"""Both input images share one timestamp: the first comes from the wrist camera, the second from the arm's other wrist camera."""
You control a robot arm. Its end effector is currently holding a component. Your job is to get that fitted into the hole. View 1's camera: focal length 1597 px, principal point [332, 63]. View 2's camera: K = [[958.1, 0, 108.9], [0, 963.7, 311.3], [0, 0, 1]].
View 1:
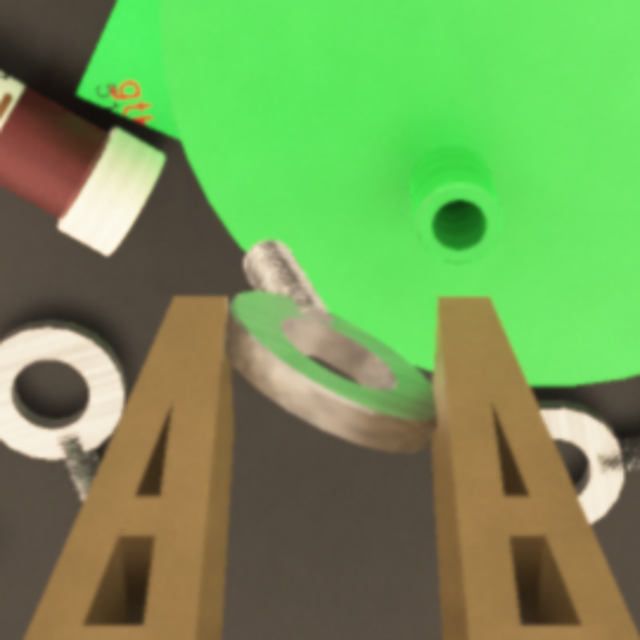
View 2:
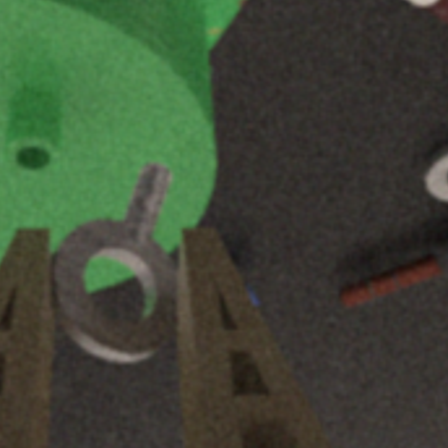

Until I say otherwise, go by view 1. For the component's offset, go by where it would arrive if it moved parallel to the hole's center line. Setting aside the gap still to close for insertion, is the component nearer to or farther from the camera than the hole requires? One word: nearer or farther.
farther
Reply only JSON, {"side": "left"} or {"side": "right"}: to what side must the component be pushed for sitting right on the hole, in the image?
{"side": "right"}
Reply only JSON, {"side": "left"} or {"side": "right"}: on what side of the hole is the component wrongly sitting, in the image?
{"side": "left"}
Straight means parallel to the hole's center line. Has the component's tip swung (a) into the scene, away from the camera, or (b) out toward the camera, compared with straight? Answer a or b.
b
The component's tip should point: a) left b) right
b
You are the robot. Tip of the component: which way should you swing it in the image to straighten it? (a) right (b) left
a
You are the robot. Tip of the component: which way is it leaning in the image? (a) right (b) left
b
